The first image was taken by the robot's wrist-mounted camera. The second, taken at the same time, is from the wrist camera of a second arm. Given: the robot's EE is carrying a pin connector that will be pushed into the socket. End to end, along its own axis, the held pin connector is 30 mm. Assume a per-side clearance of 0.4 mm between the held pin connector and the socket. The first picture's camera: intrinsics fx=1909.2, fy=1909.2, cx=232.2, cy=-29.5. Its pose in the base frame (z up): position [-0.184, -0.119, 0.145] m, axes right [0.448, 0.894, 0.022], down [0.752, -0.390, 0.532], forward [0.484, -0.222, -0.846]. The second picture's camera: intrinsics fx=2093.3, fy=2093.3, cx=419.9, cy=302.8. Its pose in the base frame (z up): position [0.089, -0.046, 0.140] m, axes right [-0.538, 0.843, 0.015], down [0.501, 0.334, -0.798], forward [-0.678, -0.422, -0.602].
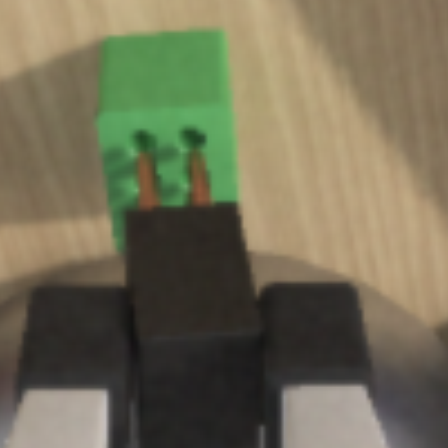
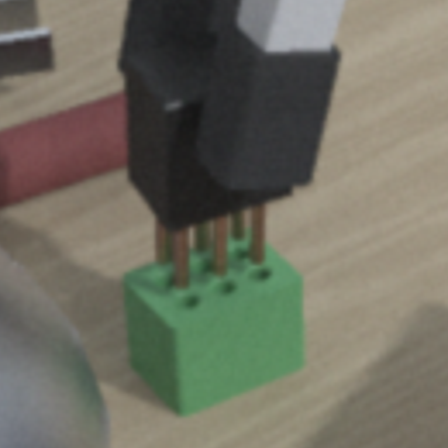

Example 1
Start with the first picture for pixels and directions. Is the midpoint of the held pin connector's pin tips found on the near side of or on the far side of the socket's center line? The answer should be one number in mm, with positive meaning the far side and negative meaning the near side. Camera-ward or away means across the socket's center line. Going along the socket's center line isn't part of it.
0
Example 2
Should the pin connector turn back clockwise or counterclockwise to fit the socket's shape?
counterclockwise
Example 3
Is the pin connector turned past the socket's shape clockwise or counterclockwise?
clockwise
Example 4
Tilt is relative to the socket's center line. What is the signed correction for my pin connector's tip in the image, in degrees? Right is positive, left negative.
5.6°
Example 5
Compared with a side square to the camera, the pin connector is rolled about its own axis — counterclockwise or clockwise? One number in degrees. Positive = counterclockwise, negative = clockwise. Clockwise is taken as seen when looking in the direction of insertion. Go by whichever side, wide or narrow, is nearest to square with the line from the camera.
-5.8
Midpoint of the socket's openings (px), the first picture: (170, 180)
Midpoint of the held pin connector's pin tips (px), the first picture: (170, 196)
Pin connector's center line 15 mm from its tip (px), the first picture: (184, 294)
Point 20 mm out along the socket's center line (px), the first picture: (169, 311)
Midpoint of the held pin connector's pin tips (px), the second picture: (210, 260)
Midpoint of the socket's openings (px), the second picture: (212, 276)
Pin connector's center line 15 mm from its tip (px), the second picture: (210, 163)
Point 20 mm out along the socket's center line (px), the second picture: (204, 139)
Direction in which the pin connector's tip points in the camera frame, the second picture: [-0.06, 0.74, 0.67]
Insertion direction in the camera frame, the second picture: [-0.02, 0.80, 0.60]
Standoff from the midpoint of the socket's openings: 3 mm
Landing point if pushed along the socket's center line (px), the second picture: (211, 276)
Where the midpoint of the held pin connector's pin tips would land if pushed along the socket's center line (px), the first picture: (170, 181)
